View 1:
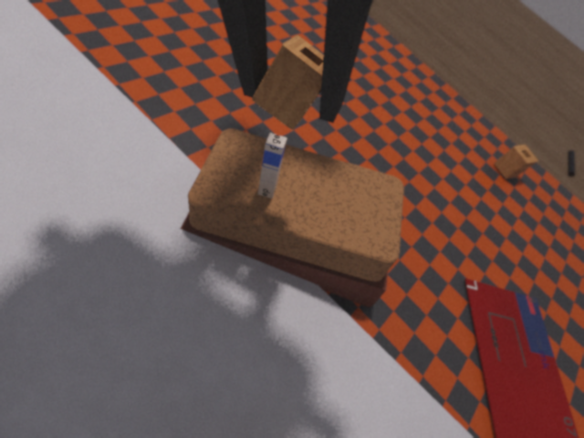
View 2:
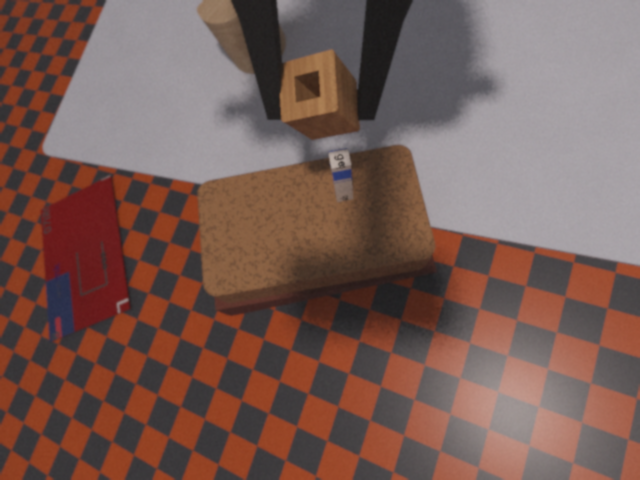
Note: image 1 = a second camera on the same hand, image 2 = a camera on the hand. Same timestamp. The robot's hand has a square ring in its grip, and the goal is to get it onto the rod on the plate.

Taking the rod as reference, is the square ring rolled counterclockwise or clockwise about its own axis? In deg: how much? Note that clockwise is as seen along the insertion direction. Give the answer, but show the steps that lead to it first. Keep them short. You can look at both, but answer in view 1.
Across its leading end, its midline runs from (259, 92) to (299, 122)
Matched to the rod, that would run from (258, 93) to (299, 120)
So it's rolled about 9° clockwise
Answer: clockwise, 9°
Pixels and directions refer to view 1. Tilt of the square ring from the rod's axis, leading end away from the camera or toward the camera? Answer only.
toward
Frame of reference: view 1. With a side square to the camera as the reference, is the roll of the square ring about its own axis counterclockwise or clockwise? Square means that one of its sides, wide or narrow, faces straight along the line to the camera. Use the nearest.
clockwise
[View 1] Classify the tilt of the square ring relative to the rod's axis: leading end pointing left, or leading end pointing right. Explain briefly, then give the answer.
Leading end at (279, 107)
20 mm back along its center line: (311, 56)
If it were straight, that would be at (289, 52)
The difference has a component of 23.3 px right
At about 3.32 px/mm, that's 23.3 / 3.32 = 7.0 mm
Its back end leans asin(7.0 / 20) = 20° that way, so its leading end points left
Answer: left
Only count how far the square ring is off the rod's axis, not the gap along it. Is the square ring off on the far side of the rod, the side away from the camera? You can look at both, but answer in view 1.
No
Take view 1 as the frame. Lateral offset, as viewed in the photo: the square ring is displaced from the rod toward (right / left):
Left
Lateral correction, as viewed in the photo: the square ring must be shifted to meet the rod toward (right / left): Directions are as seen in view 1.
Right
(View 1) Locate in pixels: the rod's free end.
(276, 140)
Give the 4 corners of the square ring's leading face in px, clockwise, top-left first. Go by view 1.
(250, 99), (267, 85), (305, 114), (292, 131)
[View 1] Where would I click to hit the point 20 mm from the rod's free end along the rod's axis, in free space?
(284, 98)
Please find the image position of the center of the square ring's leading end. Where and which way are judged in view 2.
(333, 110)
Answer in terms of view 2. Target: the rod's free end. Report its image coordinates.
(339, 158)
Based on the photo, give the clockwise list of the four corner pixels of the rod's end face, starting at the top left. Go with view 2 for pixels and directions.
(328, 151), (347, 147), (350, 164), (331, 168)
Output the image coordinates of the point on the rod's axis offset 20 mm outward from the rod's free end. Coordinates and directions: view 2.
(335, 126)
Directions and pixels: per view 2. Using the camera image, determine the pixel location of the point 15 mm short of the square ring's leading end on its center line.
(314, 93)
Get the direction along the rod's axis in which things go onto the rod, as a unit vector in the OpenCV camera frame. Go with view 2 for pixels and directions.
[0.10, 0.30, 0.95]
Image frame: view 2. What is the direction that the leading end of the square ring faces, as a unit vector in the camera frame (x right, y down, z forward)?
[0.38, 0.03, 0.92]
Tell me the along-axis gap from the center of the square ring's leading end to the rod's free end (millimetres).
20.0 mm
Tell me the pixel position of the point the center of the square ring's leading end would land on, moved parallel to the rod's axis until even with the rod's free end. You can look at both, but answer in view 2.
(337, 143)
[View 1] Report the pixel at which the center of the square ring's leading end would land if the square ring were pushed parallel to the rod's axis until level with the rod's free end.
(272, 150)
